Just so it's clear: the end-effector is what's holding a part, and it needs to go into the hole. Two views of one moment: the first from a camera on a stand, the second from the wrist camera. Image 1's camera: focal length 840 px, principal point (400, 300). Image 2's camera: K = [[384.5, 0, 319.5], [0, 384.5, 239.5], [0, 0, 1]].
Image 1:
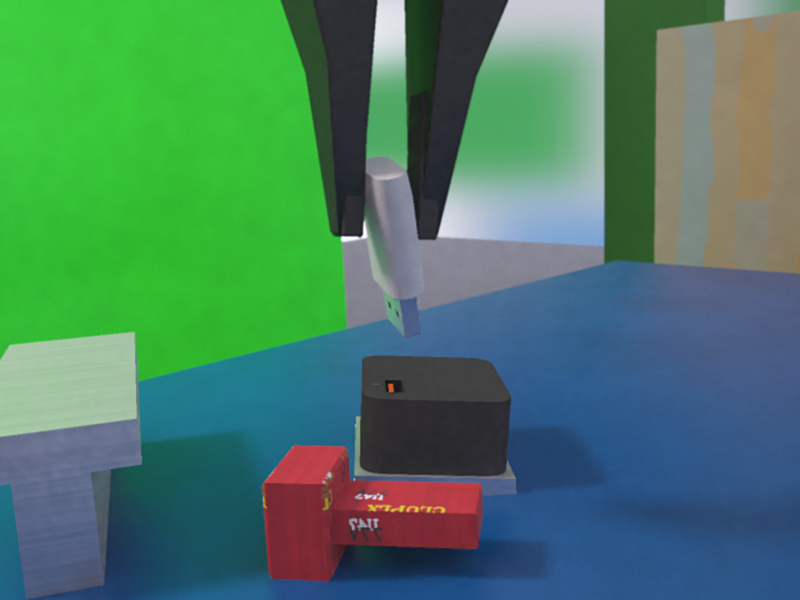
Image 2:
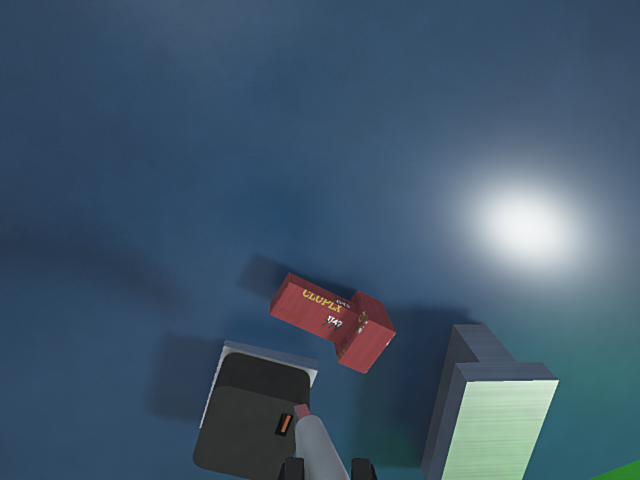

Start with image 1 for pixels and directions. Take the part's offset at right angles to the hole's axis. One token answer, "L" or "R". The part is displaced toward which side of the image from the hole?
R

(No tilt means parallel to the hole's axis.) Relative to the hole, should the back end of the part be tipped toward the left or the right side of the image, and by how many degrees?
Toward the right side, 9 degrees

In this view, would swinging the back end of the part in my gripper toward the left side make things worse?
Yes

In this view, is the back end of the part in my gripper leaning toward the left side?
Yes

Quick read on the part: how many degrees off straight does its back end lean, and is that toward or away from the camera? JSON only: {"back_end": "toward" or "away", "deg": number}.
{"back_end": "toward", "deg": 18}

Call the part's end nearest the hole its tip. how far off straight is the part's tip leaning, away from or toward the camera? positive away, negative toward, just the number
+18°

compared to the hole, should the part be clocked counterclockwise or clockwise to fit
clockwise

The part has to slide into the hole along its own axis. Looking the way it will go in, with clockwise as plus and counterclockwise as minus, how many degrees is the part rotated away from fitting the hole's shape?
-19°

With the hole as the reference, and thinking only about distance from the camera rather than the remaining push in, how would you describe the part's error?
Closer to the camera than the target

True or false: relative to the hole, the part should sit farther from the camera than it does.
True

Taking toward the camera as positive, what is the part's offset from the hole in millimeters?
28.5 mm
